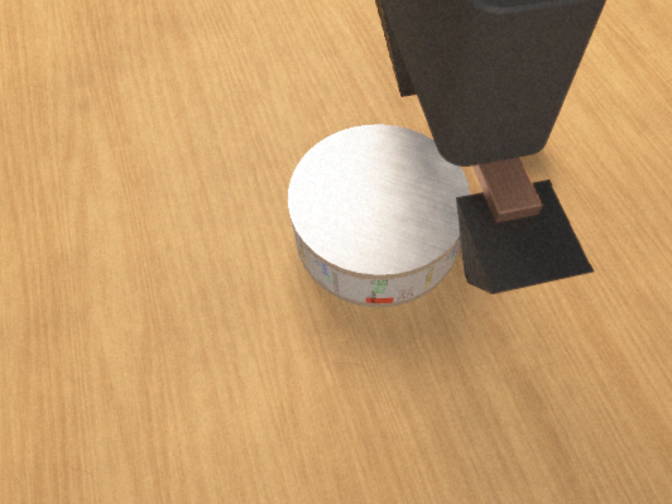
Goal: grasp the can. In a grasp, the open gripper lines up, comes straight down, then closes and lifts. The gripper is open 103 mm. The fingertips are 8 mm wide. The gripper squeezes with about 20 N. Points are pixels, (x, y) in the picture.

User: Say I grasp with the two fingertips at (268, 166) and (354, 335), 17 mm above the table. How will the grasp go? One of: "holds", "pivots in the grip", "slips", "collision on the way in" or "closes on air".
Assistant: slips
